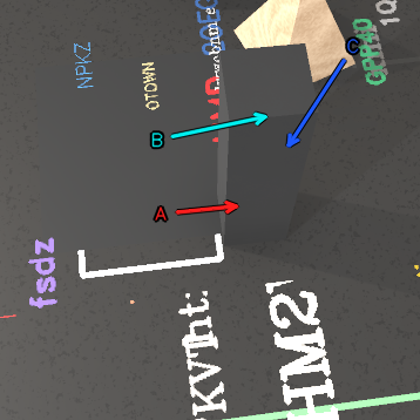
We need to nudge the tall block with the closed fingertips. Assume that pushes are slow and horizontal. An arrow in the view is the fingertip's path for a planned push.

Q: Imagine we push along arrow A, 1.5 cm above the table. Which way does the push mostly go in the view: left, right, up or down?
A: right

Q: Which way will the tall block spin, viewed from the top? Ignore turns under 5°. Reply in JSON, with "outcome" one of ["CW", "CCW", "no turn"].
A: {"outcome": "no turn"}
